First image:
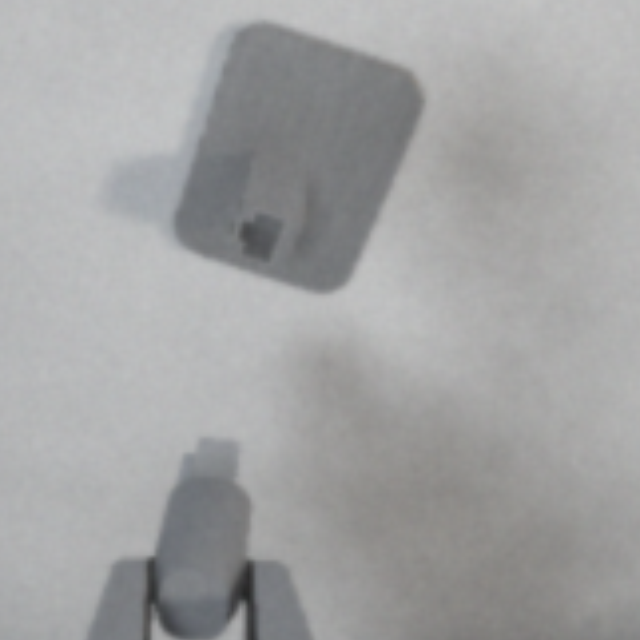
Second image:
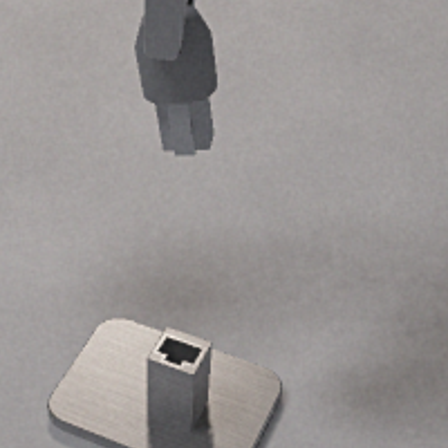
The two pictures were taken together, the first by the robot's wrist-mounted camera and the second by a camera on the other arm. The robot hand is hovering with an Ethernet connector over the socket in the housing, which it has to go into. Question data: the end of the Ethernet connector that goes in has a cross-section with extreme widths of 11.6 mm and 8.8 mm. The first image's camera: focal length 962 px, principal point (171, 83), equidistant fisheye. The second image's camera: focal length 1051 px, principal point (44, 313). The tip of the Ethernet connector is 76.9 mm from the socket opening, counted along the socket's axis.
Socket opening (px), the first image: (263, 237)
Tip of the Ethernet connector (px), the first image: (217, 468)
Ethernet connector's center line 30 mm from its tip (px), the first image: (196, 587)
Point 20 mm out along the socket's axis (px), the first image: (254, 283)
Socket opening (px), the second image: (179, 350)
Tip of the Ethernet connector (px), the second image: (188, 143)
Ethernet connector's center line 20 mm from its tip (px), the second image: (177, 71)
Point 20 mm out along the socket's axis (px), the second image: (181, 303)
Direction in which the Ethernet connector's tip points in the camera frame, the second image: [0.22, 0.73, 0.65]
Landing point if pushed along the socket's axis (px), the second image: (179, 350)
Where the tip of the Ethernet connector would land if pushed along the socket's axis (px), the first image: (262, 237)
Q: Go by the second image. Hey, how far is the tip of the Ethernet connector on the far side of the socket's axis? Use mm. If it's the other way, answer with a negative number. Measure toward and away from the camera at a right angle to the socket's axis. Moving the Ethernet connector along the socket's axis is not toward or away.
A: -0.1
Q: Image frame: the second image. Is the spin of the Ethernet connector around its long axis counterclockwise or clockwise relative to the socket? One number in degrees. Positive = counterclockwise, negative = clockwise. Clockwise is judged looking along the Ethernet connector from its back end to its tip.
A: 14
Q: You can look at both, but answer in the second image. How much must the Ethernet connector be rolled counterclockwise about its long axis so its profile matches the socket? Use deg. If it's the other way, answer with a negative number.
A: -14
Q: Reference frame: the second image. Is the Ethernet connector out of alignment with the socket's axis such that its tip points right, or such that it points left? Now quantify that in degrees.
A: Right, 9°
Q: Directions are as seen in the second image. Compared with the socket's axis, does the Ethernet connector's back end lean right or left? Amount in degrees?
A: Left, 9°
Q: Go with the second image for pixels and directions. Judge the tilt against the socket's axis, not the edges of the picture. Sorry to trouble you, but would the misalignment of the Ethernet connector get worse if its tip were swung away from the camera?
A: No
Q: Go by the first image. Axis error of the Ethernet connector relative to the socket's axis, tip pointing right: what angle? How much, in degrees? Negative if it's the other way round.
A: -1
